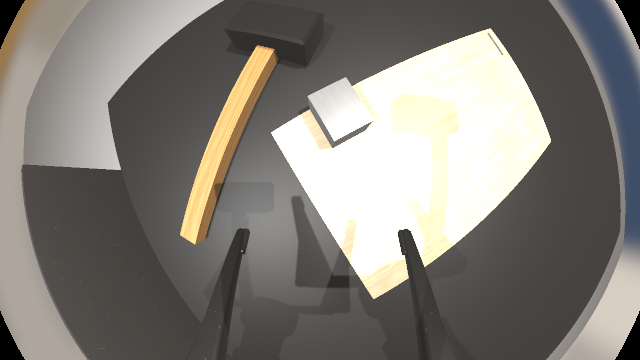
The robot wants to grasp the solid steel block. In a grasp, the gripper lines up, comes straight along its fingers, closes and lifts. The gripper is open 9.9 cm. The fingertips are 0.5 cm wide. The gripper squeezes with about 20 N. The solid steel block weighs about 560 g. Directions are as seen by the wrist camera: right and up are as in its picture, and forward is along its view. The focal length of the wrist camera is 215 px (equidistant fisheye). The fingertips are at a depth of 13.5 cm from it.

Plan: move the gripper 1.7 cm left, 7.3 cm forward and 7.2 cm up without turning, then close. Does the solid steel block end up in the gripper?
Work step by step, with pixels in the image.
Open fingertips: [256, 142] and [355, 141]
Their height above the table: 0.9 cm
Way in: clear.
The fingers overlap it by 1.0 cm from their tips.
They only catch its edge, so the first finger pushes it aside.
Answer: No
